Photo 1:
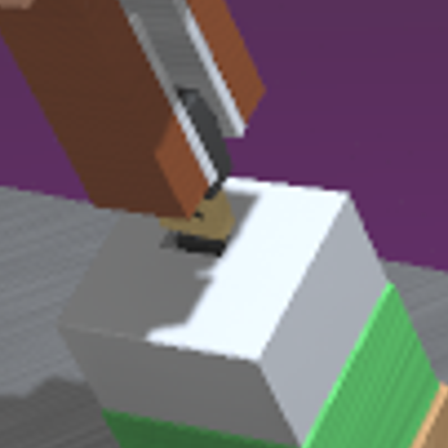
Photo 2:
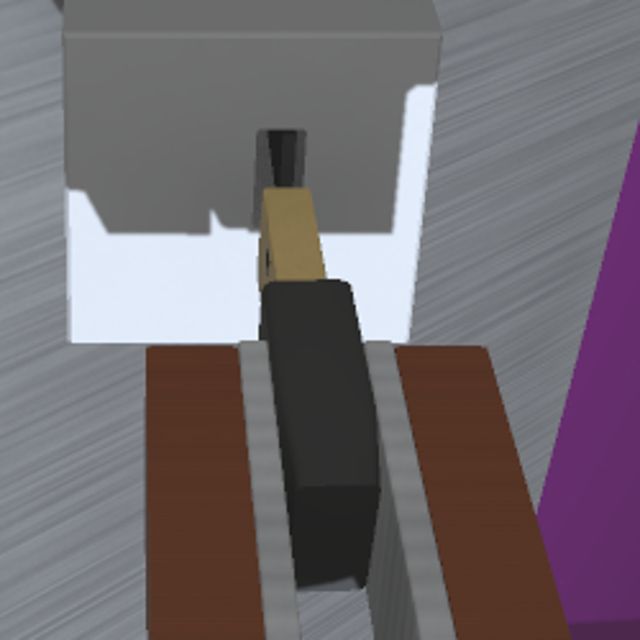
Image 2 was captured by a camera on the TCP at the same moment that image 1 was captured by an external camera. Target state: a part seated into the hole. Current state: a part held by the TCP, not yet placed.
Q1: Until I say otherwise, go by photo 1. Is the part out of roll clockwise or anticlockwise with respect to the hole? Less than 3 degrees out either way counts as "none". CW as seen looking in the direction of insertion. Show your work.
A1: Across its tip, its midline runs from (166, 218) to (230, 232)
Matched to the hole, that would run from (166, 218) to (230, 232)
So it's rolled about 0°
=> none
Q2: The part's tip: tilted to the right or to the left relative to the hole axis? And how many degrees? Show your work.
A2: Tip at (198, 225)
10 mm back along its center line: (183, 183)
If it were straight, that would be at (177, 184)
The difference has a component of 5.6 px to the right
At about 6.22 px/mm, that's 5.6 / 6.22 = 0.9 mm
Its back end leans asin(0.9 / 10) = 5° that way, so its tip points to the left
=> 5 degrees left
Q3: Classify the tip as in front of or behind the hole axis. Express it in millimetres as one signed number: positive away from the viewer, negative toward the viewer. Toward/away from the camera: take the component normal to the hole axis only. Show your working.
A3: Photo 1: tip at (198, 225), hole at (195, 241)
Photo 2: tip at (282, 230), hole at (279, 179)
Let g be the gap along the axis, d the offset away from photo 1's camera, and s the offset to the right in photo 1
s ≈ 1.6 mm
In photo 1 it looks 2.1 mm out along the axis: 0.73 g + 0.68 d = 2.1
In photo 2 it looks 4.7 mm out along the axis: 0.67 g - 0.45 d + 0.59 s = 4.7
Solving: g = 4.5 mm, d = -1.7 mm
=> -1.7
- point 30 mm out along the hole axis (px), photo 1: (131, 116)
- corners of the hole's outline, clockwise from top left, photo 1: (171, 225), (233, 234), (220, 257), (158, 247)
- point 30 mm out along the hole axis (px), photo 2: (317, 446)
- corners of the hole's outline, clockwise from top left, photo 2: (256, 129), (307, 129), (300, 227), (252, 227)
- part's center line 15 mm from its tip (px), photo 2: (305, 370)
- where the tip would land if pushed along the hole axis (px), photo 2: (278, 197)
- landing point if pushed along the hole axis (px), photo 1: (207, 242)
